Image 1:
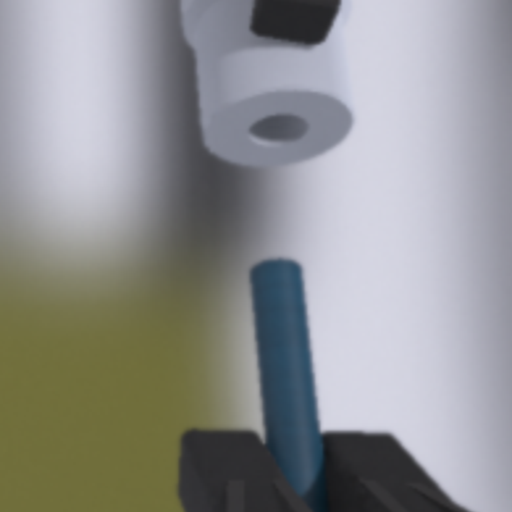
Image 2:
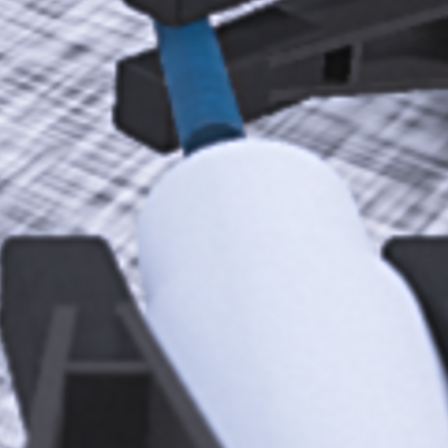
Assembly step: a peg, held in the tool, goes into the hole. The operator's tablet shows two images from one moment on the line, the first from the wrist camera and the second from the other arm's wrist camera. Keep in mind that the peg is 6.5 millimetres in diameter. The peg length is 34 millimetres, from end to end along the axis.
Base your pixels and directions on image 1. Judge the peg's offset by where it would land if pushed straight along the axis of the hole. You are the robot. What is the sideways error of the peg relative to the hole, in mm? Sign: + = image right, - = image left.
-2 mm
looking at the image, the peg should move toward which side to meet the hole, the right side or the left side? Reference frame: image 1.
the right side
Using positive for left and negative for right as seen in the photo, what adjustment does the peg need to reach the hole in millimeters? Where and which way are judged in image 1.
-2 mm
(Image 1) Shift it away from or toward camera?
Away
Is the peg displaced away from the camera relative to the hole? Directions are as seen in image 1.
No
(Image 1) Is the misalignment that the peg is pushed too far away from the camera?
No
